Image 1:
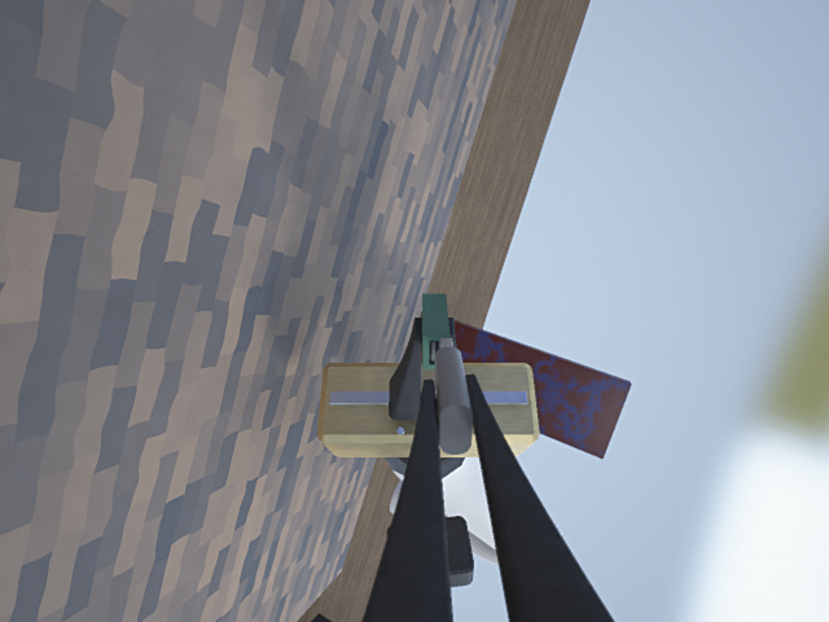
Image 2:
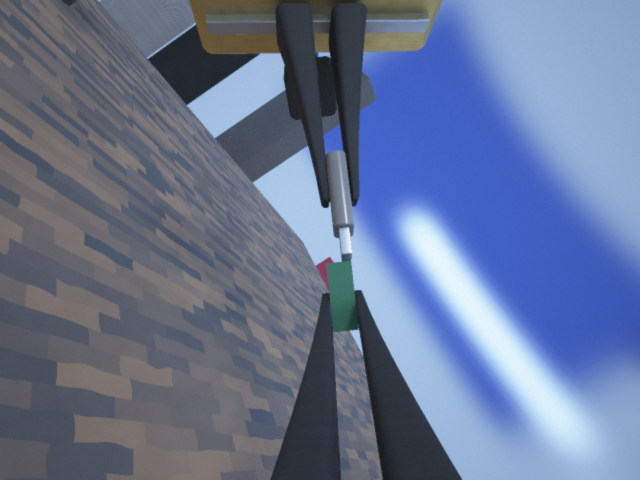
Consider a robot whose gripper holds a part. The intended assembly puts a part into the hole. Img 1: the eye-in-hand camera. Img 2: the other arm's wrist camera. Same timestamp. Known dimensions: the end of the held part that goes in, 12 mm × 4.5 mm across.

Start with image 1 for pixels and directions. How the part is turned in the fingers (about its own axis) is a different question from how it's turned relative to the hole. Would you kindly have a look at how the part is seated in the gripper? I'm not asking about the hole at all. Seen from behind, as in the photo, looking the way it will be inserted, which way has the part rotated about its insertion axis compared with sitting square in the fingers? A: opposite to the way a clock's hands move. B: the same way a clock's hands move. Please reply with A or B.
B
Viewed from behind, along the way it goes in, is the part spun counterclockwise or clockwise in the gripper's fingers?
clockwise
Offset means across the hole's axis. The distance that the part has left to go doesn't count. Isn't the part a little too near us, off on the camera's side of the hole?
Yes
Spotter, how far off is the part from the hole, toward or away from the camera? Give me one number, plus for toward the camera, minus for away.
+1.7 mm
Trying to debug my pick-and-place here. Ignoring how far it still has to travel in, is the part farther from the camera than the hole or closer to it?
Closer
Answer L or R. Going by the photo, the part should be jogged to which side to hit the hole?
L
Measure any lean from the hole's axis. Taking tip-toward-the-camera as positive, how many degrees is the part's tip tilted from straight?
-15 degrees
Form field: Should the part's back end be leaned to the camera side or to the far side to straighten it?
The back end should be leaned 15° to the far side.
